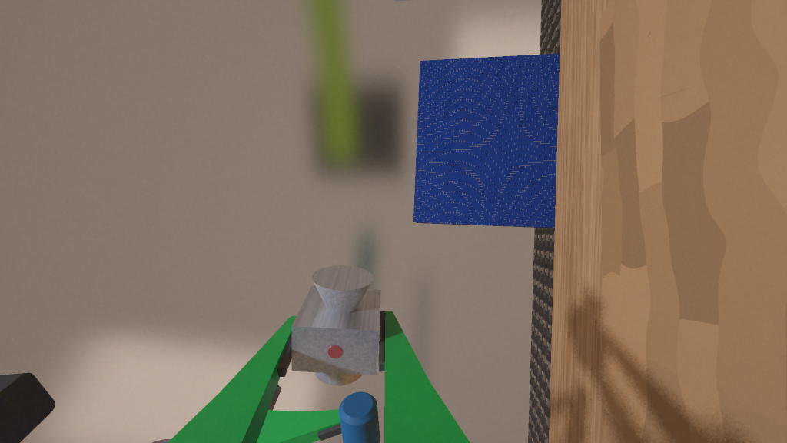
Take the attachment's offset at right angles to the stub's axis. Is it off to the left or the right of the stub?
left
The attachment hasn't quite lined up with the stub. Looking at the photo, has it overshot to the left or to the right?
It has overshot to the left.
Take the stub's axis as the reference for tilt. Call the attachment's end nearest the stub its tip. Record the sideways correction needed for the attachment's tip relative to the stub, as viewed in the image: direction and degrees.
Right, 8°
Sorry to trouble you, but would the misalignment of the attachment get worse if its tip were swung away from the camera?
No
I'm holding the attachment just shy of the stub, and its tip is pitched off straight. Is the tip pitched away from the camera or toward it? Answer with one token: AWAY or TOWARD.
TOWARD
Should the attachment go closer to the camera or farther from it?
Closer
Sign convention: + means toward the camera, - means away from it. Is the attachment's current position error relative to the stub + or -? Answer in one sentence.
The error is -.
